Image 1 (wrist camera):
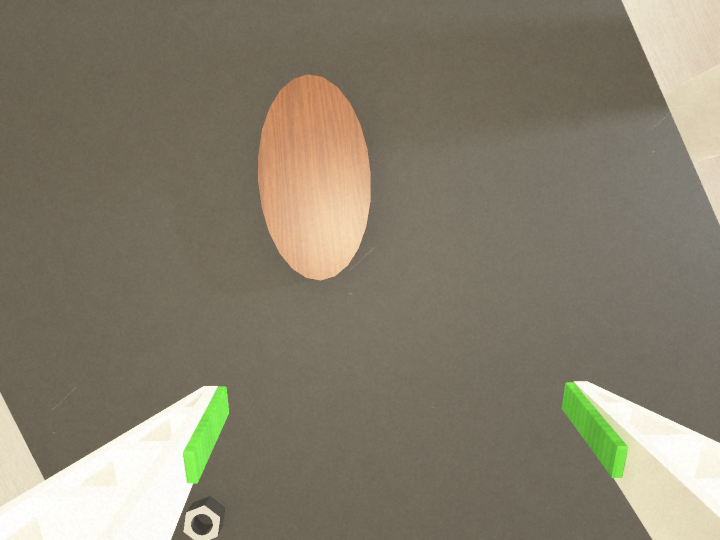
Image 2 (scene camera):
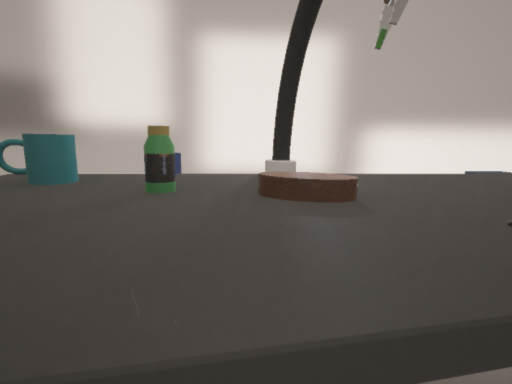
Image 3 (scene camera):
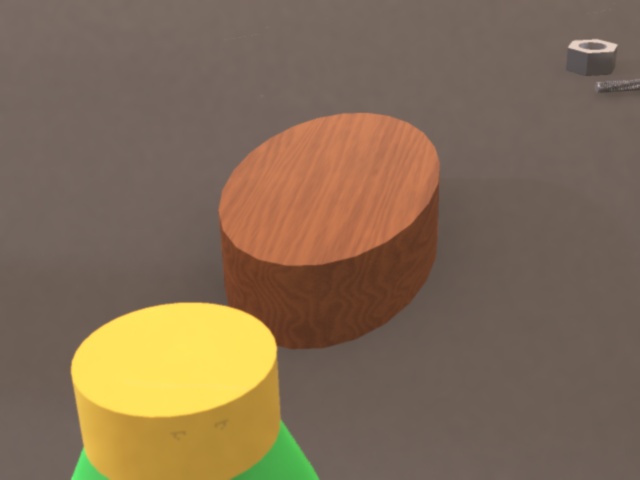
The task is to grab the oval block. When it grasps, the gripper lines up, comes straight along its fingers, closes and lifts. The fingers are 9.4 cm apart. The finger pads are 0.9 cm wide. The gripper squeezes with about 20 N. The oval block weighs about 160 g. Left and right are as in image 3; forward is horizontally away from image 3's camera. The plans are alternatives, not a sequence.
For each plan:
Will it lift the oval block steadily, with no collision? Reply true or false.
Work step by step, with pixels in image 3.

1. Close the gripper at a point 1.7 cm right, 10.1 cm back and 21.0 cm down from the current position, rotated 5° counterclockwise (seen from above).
Open fingertips: (222, 221) and (468, 233)
Their height above the table: 1.1 cm
Way in: clear.
The fingers overlap it by 2.2 cm from their tips.
Width at the pads: 7.7 cm
Once gripped, the pads press on it head-on.
Weight: about 160 g
Center of mass: (334, 213)
The pads can hold that.
Answer: true

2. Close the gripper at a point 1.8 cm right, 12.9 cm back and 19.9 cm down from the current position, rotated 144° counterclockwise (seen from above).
Open fingertips: (265, 193) and (439, 284)
Their height above the table: 2.2 cm
Way in: a finger hits the oval block at (245, 174).
Answer: false

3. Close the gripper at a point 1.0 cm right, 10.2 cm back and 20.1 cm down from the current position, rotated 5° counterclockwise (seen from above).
Open fingertips: (201, 200) and (449, 212)
Their height above the table: 2.0 cm
Way in: clear.
The fingers overlap it by 1.2 cm from their tips.
Width at the pads: 7.7 cm
Once gripped, the pads press on it head-on.
Weight: about 160 g
Center of mass: (334, 213)
The pads can hold that.
Answer: true
